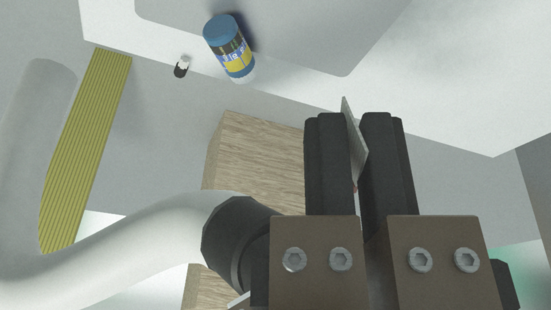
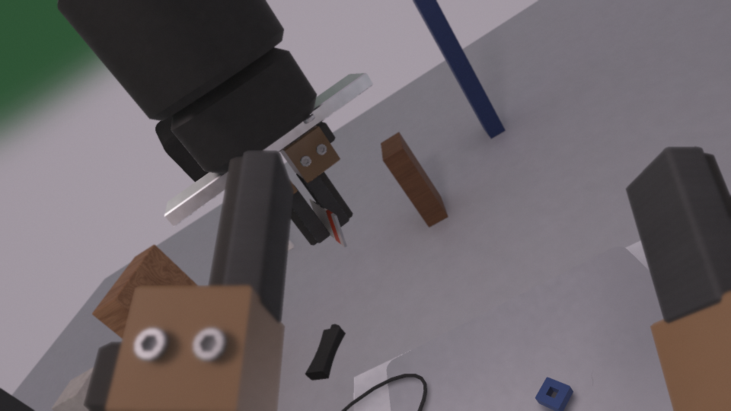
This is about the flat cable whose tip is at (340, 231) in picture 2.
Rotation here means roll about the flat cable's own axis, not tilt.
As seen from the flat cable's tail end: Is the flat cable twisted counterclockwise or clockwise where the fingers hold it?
counterclockwise
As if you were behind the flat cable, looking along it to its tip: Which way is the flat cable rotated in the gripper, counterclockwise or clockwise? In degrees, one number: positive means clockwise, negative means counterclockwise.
-15
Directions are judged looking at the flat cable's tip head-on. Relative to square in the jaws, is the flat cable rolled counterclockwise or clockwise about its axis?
clockwise
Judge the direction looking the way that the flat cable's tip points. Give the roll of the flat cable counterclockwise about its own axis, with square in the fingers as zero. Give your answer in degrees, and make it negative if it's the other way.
+15
